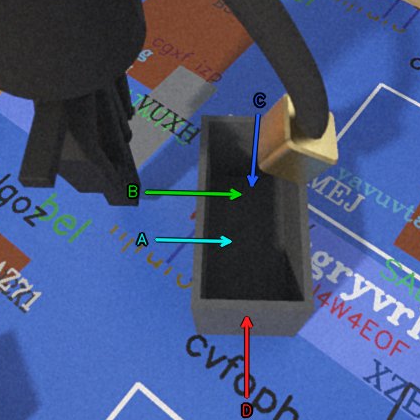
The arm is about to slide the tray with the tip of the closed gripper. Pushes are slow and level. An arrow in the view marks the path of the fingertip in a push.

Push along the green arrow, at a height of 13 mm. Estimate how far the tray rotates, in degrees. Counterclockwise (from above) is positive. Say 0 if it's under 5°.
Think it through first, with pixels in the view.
The push goes from (146, 192) to (239, 194).
In the view, it goes mostly right.
The center of mass is at (248, 231). Projected to the push's height, it's at (247, 239).
The push's line passes above the center of mass.
Pushing right, above the center of mass, turns it clockwise.
Answer: -23
